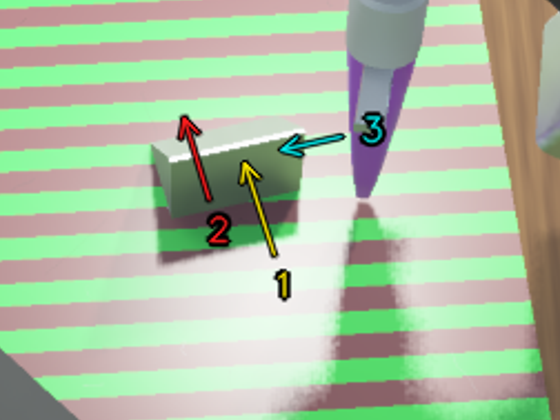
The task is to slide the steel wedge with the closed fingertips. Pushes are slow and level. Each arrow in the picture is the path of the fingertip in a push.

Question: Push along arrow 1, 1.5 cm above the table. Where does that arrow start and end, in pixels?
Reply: From (274, 255) to (244, 163)

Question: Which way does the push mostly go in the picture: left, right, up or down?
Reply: up

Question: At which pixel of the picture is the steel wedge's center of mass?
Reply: (228, 158)

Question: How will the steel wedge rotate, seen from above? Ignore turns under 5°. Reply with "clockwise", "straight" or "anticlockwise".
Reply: anticlockwise
